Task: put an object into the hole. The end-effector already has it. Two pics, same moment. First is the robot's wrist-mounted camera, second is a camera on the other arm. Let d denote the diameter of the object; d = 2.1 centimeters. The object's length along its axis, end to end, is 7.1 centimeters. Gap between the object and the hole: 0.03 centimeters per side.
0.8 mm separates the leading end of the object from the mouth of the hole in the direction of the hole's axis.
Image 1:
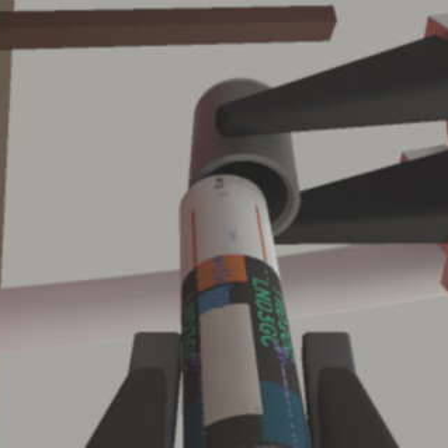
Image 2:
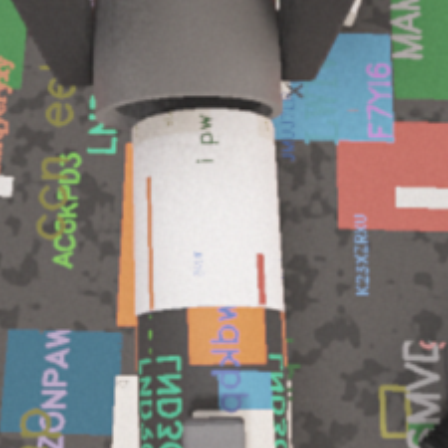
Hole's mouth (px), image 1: (243, 201)
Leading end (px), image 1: (222, 209)
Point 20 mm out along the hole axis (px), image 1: (245, 257)
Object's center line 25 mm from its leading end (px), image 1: (230, 283)
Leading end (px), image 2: (202, 126)
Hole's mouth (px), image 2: (188, 115)
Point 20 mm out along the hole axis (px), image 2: (193, 253)
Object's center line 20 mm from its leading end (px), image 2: (207, 260)
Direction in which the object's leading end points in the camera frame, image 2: [-0.03, -0.95, 0.30]
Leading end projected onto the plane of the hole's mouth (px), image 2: (202, 121)
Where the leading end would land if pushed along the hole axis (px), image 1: (222, 207)
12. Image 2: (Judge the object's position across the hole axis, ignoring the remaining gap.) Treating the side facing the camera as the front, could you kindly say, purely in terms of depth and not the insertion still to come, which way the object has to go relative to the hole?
Toward the front
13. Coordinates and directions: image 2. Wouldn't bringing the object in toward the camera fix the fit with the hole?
Yes
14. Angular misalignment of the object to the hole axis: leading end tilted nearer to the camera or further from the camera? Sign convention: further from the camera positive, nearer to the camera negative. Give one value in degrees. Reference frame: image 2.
4
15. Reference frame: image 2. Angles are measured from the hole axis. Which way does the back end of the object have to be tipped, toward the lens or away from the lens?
Away from the lens
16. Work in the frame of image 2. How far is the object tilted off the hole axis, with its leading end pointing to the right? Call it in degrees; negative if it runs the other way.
0
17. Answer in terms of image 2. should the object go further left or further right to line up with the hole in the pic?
further left
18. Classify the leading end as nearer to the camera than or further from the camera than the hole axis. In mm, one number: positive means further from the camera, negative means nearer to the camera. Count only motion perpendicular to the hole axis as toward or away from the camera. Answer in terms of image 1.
1.8
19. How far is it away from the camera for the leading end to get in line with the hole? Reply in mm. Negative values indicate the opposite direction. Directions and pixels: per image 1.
-1.8
